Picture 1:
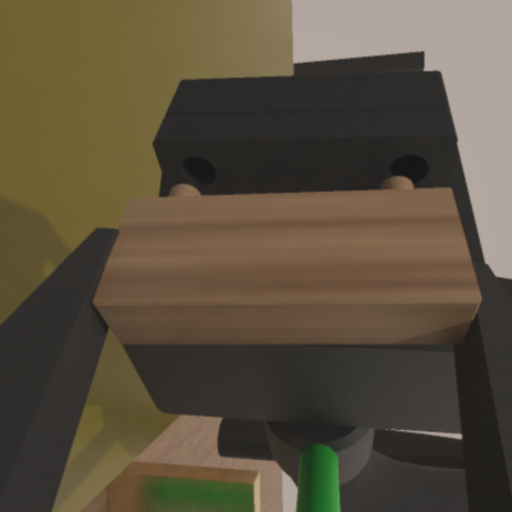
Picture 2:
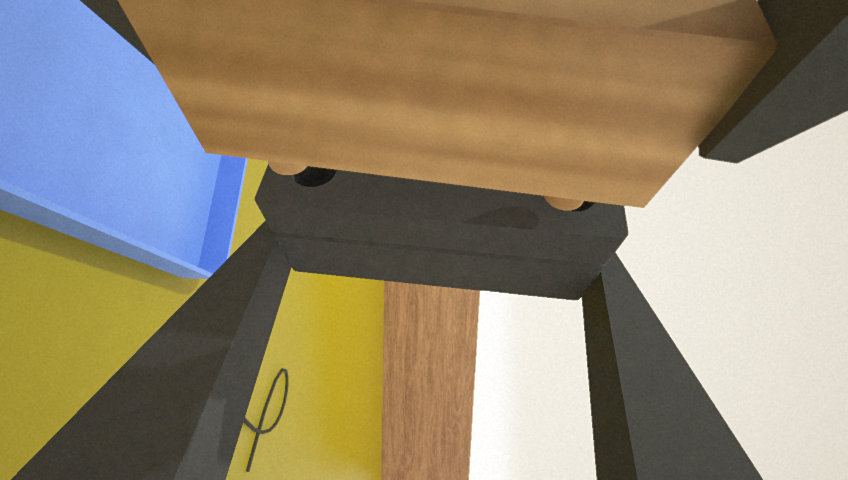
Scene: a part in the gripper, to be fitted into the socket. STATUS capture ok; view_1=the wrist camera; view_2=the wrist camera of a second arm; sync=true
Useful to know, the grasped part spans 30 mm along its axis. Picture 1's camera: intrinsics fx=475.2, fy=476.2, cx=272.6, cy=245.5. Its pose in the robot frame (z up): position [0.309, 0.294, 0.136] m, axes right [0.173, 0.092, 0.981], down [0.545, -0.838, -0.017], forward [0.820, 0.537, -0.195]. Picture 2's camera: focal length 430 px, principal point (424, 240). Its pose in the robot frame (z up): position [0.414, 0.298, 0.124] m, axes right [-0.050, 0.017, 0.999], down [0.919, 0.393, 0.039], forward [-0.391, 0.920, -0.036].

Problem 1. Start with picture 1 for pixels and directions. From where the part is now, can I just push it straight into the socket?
Not yet. Tilt the part's tail end 3 degrees left, pivoting on its leading end. Shift the part 2 mm right and 3 mm toward the camera. Then slide it straight in.

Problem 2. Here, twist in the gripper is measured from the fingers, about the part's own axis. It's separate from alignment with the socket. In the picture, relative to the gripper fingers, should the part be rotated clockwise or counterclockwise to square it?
It should be rotated clockwise.
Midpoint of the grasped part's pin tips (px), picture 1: (288, 190)
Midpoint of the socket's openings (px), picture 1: (300, 171)
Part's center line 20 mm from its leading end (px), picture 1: (284, 271)
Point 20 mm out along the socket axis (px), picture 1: (291, 247)
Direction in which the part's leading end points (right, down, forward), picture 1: [0.05, -0.76, 0.65]
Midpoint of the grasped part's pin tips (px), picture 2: (425, 178)
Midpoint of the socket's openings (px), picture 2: (440, 180)
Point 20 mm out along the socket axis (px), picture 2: (446, 72)
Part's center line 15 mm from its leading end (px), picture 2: (432, 100)
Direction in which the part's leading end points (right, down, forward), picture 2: [-0.05, 0.50, 0.86]
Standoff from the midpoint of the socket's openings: 3 mm
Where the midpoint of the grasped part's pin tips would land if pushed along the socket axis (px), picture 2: (425, 190)
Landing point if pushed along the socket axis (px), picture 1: (289, 180)

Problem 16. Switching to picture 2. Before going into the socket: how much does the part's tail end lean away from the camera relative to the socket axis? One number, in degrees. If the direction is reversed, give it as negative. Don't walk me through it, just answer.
-1
